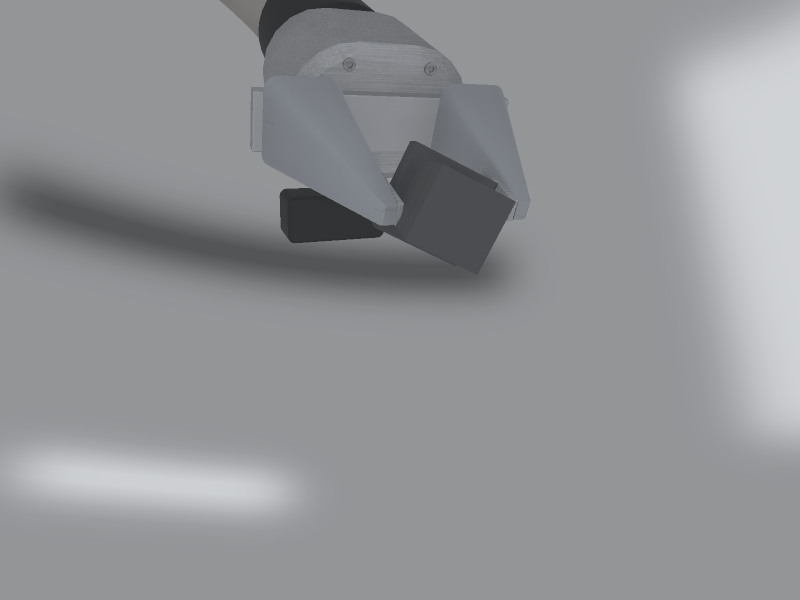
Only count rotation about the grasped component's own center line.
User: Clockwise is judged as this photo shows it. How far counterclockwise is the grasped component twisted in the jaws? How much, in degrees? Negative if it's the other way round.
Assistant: -26
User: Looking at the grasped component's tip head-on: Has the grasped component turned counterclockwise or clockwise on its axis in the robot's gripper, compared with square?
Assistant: clockwise
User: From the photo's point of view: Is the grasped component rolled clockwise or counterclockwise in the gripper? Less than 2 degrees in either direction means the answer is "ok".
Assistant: clockwise
